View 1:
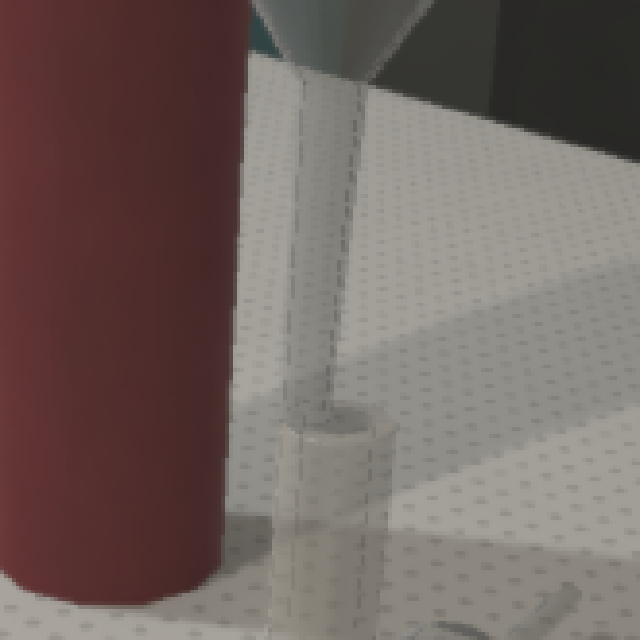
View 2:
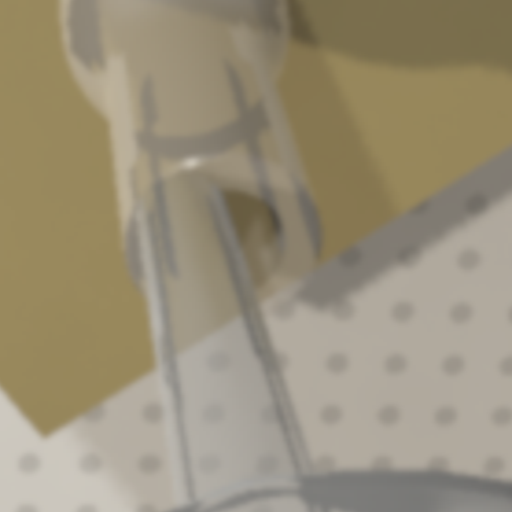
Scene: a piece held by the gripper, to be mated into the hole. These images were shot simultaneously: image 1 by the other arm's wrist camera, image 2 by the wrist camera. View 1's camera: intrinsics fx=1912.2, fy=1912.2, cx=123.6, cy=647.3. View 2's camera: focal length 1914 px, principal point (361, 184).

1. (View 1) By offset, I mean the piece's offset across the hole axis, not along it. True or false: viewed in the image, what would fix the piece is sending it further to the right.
True
